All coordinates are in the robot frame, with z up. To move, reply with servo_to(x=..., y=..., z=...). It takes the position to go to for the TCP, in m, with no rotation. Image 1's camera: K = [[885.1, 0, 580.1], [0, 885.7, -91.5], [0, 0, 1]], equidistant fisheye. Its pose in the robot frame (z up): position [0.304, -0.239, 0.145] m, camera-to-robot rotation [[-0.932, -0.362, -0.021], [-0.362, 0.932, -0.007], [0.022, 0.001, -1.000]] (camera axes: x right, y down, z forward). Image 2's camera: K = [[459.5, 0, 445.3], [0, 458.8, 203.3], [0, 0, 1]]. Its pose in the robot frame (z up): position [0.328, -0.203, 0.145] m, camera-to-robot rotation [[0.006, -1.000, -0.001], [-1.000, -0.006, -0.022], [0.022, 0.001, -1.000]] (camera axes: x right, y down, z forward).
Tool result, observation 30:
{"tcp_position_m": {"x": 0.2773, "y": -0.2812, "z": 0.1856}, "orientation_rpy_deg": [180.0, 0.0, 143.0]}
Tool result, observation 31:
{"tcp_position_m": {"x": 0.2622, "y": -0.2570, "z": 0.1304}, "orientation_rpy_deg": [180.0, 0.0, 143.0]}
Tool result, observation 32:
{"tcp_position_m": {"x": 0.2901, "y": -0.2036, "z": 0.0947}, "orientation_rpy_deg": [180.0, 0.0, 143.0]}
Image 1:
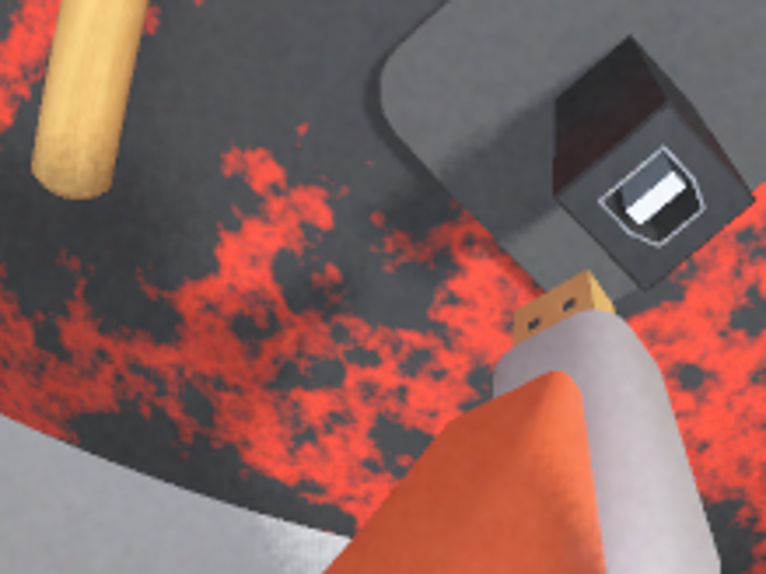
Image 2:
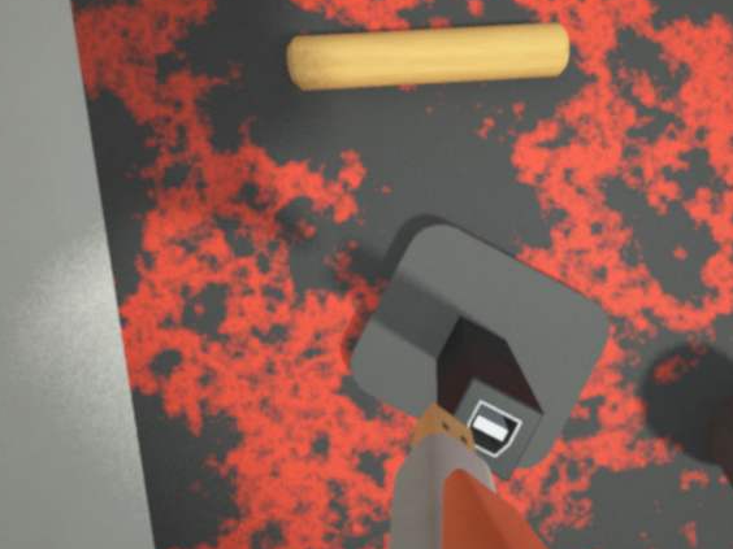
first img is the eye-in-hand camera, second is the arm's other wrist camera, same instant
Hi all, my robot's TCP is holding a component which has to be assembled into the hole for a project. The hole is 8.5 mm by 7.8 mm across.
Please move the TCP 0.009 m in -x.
servo_to(x=0.2811, y=-0.2036, z=0.0947)
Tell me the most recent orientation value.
[180.0, 0.0, 143.0]
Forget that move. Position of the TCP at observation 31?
{"x": 0.2622, "y": -0.2570, "z": 0.1304}
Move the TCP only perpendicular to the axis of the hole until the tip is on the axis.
servo_to(x=0.2844, y=-0.2138, z=0.0947)
